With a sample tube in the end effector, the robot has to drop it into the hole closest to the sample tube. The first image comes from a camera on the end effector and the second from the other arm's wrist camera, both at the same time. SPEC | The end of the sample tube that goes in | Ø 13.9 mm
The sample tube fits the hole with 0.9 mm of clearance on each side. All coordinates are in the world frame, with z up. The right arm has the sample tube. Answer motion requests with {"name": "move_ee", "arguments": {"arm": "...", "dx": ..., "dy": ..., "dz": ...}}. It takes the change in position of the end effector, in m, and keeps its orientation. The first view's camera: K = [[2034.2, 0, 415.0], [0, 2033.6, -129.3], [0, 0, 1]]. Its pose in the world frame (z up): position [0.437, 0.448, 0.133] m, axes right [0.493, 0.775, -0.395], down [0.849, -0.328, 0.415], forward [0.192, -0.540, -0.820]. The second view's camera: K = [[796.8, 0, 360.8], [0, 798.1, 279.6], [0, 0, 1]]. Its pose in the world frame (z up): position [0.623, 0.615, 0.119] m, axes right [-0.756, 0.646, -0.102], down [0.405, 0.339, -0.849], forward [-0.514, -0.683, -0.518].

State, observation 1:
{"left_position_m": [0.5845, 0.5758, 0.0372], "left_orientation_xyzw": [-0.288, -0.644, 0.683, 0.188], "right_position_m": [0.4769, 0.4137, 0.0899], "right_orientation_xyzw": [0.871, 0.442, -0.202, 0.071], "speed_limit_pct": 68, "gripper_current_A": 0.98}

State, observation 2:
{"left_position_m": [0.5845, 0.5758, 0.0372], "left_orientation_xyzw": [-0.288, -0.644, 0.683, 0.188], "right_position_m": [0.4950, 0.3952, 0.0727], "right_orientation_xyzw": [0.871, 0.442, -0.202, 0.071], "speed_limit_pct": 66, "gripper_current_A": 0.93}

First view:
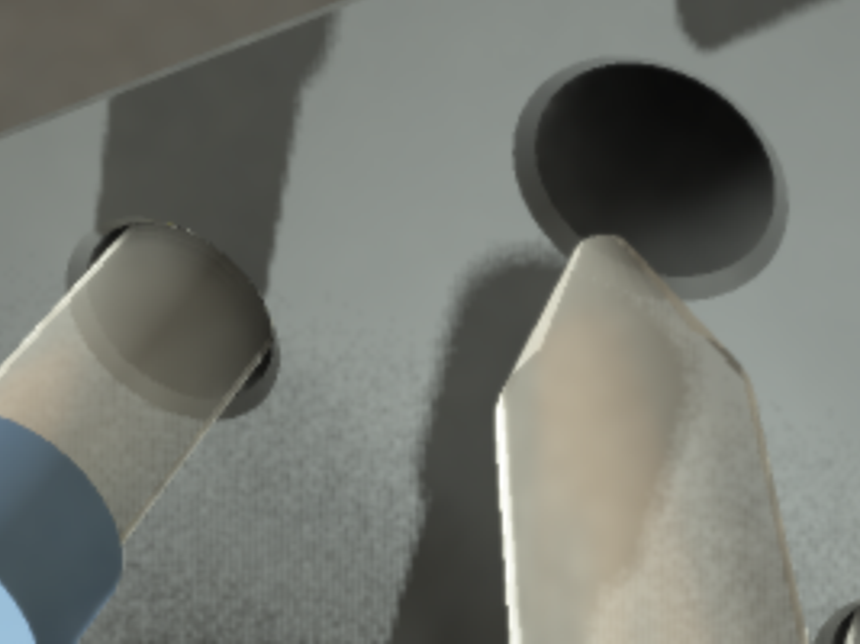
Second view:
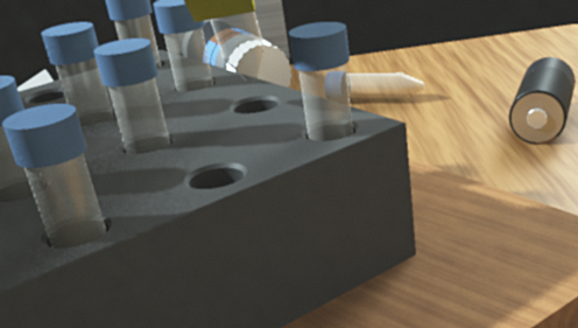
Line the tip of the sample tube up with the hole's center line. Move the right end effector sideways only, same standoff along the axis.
{"name": "move_ee", "arguments": {"arm": "right", "dx": 0.0003, "dy": -0.0002, "dz": 0.0000}}
